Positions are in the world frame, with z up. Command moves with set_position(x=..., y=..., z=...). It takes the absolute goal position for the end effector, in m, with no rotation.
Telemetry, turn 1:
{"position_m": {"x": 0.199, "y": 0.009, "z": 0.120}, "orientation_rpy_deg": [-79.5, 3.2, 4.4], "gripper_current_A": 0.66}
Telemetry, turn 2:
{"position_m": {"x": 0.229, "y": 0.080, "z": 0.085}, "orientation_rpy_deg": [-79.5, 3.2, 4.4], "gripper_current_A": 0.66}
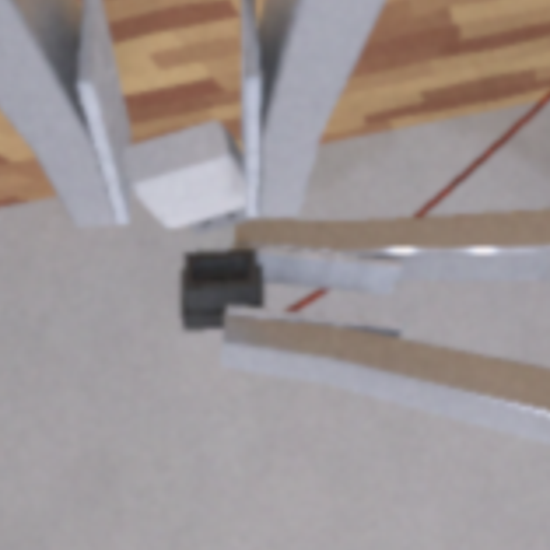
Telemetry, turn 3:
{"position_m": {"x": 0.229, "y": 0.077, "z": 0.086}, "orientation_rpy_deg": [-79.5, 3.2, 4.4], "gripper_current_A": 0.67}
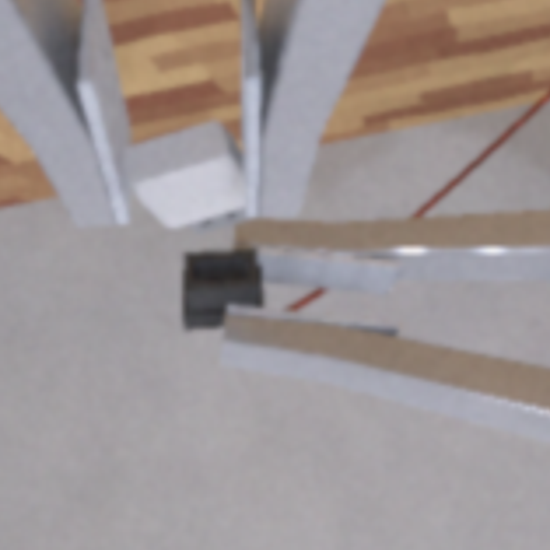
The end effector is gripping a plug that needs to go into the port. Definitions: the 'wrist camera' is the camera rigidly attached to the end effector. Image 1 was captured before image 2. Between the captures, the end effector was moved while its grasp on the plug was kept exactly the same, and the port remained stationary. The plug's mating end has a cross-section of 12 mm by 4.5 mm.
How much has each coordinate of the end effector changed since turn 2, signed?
{"x": 0.000, "y": -0.003, "z": 0.001}
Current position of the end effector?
{"x": 0.229, "y": 0.077, "z": 0.086}
